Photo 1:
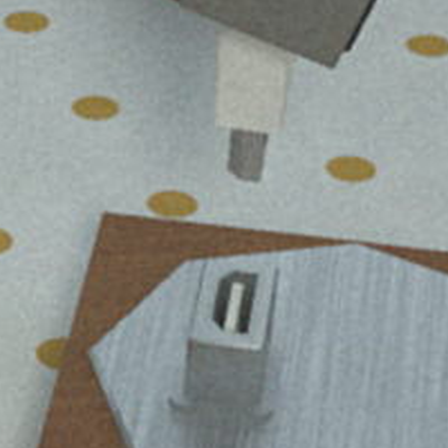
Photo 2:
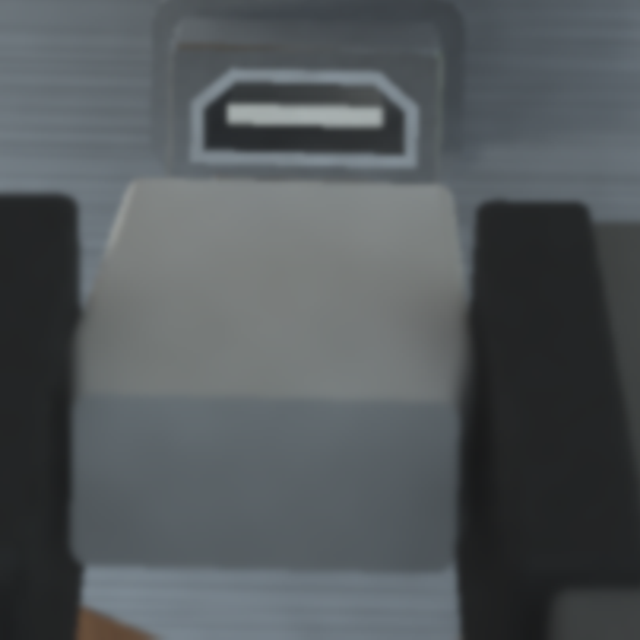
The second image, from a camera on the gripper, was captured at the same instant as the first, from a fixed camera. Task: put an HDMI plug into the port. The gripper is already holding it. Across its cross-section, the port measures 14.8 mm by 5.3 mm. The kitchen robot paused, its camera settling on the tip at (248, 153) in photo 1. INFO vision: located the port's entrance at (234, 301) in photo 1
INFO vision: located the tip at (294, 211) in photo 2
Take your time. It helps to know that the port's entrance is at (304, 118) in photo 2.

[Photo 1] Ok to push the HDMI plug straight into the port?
Yes. It's lined up and straight, so push it straight in.
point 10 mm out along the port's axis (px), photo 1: (239, 241)
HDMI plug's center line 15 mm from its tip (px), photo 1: (256, 56)
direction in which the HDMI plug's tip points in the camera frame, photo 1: [0.02, 0.83, 0.56]
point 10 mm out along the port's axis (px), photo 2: (301, 152)
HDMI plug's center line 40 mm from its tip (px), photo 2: (268, 446)
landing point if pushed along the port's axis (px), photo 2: (302, 120)
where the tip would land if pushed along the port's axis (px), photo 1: (235, 302)
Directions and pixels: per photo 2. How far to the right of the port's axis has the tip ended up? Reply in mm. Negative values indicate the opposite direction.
-0.1
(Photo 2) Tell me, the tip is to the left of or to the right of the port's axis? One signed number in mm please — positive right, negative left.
-0.1
